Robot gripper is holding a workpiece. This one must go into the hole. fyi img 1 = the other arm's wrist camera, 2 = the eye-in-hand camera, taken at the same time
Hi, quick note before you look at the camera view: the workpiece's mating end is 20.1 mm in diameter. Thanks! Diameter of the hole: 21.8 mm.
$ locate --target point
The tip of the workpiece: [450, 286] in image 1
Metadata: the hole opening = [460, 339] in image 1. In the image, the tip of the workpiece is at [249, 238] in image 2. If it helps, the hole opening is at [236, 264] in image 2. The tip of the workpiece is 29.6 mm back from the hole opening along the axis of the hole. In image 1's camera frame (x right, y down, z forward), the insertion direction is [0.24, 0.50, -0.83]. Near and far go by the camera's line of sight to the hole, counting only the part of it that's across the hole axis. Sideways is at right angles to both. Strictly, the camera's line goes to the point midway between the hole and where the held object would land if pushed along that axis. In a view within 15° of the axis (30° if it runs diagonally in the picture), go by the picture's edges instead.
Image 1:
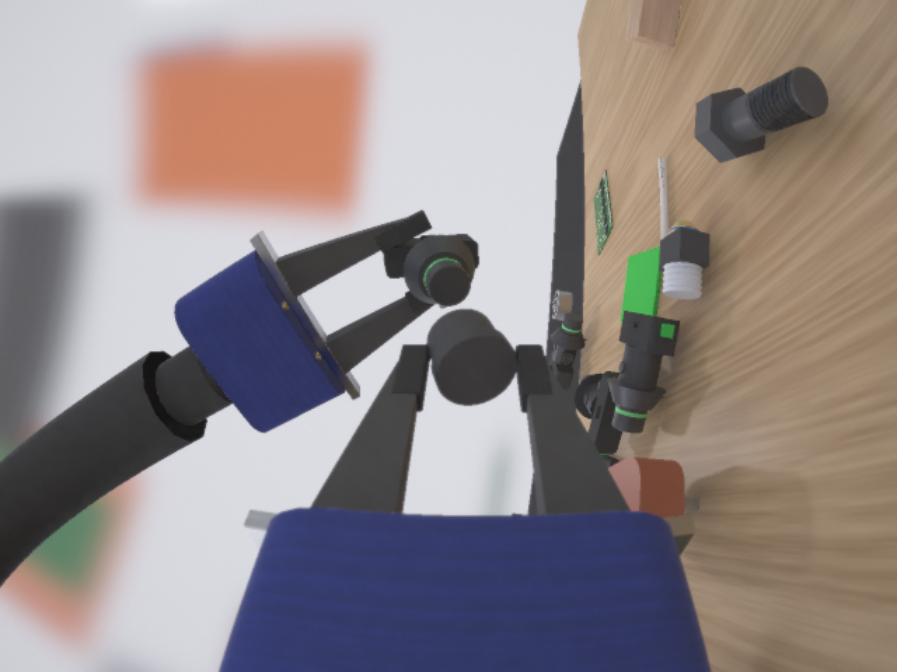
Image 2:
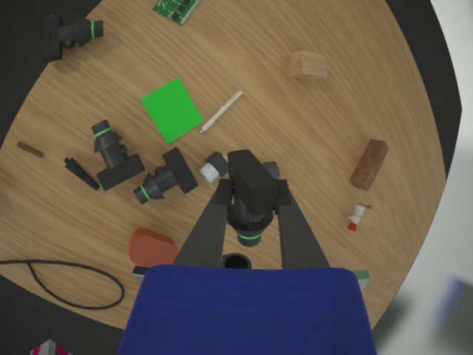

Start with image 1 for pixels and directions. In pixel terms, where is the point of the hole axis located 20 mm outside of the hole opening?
[448, 316]

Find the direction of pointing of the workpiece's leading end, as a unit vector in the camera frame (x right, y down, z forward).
[0.19, 0.41, -0.89]

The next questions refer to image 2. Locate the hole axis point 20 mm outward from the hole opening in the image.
[238, 250]

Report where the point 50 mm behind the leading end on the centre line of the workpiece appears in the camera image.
[249, 190]

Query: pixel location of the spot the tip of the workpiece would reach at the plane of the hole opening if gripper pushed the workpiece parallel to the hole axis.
[245, 259]

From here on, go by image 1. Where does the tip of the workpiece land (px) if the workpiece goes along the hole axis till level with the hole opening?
[468, 317]

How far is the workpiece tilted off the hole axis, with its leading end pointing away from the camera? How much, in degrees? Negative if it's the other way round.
-7

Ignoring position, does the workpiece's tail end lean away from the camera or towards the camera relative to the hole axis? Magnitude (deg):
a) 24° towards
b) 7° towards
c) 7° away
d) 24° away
c

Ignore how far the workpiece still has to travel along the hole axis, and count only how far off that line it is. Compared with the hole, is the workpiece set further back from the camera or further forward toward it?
Further forward

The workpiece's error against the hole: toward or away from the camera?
Toward
